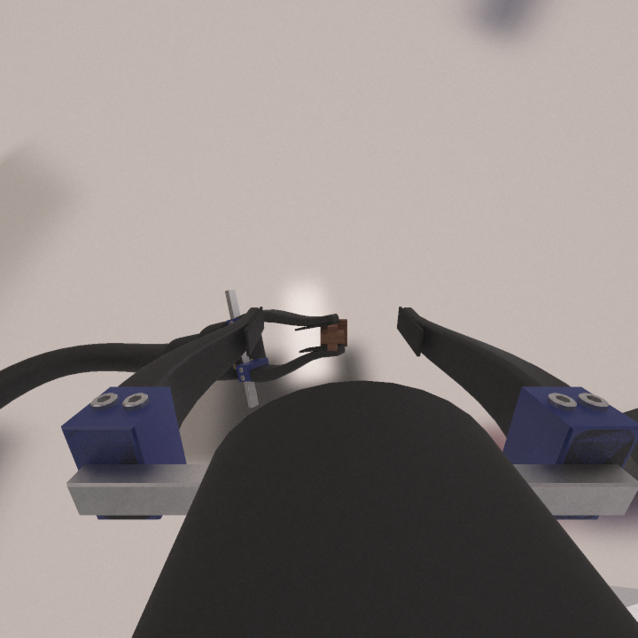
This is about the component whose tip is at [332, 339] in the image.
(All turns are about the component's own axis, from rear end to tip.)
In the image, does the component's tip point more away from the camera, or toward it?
Toward
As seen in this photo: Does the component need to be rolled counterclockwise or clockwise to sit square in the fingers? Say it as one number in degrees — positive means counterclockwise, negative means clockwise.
11.1
